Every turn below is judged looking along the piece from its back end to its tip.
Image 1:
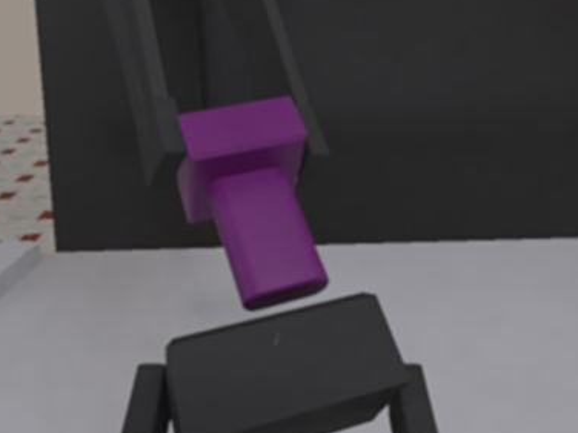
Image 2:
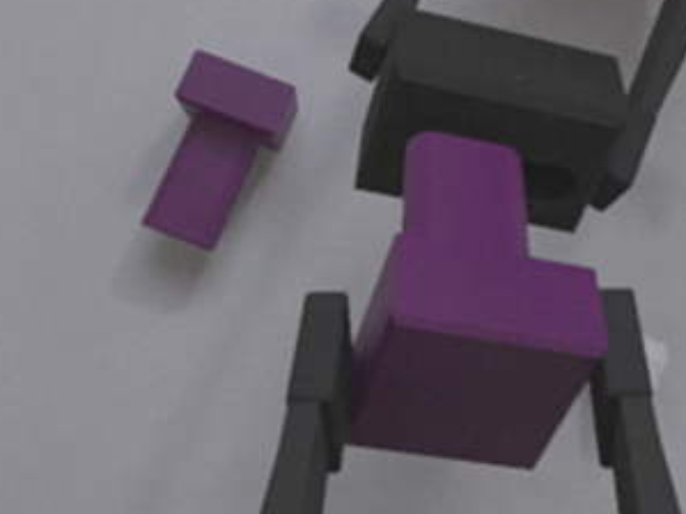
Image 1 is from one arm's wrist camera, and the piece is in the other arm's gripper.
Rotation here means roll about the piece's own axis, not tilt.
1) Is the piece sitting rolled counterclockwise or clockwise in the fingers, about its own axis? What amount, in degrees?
Clockwise, 17°
